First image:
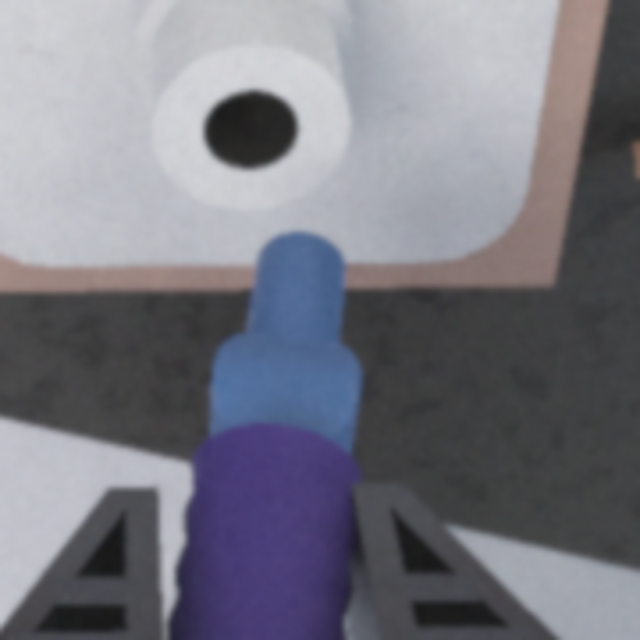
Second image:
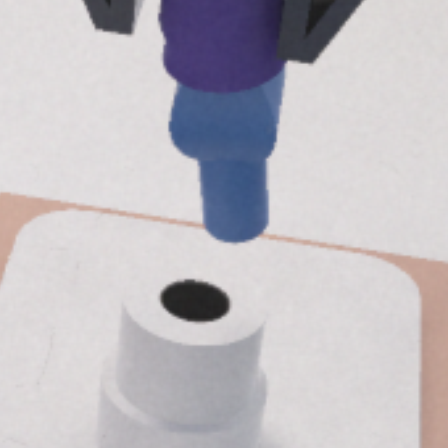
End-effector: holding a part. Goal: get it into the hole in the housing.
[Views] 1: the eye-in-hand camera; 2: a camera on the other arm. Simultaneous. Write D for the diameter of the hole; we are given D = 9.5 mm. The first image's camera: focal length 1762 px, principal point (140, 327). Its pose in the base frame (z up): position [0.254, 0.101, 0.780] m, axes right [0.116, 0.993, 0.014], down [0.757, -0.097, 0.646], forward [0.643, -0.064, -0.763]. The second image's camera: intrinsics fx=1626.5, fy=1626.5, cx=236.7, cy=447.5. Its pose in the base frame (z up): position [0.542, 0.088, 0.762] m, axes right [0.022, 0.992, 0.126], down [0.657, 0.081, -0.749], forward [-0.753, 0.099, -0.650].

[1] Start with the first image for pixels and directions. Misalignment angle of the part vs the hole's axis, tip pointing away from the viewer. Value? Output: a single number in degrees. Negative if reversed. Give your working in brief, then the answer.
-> If it were straight, the part would be seen about 39° from end-on
It's seen about 47° from end-on
Its rear end leans 47 - 39 = 8° away from the viewer, so its tip points toward the viewer
=> -8
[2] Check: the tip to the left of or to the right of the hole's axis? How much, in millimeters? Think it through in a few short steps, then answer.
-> Tip at (301, 261), hole at (251, 130)
Gap along the axis ≈ 16.5 mm
Pushed straight in, it lands at (288, 163)
Its miss has a component of 33.1 px to the right
Scale that way ≈ 9.65 px/mm
Offset = 33.1 / 9.65 = 3.4 mm
=> 3.4 mm right
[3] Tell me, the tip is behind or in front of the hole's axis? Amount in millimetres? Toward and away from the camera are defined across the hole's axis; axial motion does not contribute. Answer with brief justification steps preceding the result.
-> The first image: tip at (301, 261), hole at (251, 130)
The second image: tip at (236, 222), hole at (195, 300)
Let g be the gap along the axis, d the offset away from the first image's camera, and s the offset to the right in the first image
s ≈ 3.4 mm
In the first image it looks 13.1 mm out along the axis: 0.56 g + 0.83 d - 0.01 s = 13.1
In the second image it looks 10.9 mm out along the axis: 0.81 g - 0.58 d + 0.07 s = 10.9
Solving: g = 16.5 mm, d = 4.7 mm
=> 4.7 mm behind
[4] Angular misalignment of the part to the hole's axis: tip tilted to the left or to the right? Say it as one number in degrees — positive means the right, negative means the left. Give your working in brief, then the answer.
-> Tip at (301, 261)
30 mm back along its center line: (271, 511)
If it were straight, that would be at (331, 480)
The difference has a component of 63.4 px to the left
At about 11.72 px/mm, that's 63.4 / 11.72 = 5.4 mm
Its rear end leans asin(5.4 / 30) = 10° that way, so its tip points to the right
=> 10
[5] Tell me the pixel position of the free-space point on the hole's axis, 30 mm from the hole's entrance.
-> (271, 317)
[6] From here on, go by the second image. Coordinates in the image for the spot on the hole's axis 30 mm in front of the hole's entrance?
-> (221, 110)
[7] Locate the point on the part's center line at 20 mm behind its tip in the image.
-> (228, 97)
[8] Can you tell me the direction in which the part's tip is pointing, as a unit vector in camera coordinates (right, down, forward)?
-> [0.05, 0.66, 0.75]
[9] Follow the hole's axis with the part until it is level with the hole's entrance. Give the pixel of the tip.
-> (221, 322)
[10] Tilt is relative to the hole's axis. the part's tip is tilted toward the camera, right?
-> no
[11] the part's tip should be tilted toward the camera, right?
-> yes
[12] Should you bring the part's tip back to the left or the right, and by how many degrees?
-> The left, 9°
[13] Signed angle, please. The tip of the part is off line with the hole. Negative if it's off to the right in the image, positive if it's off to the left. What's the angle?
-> -9°
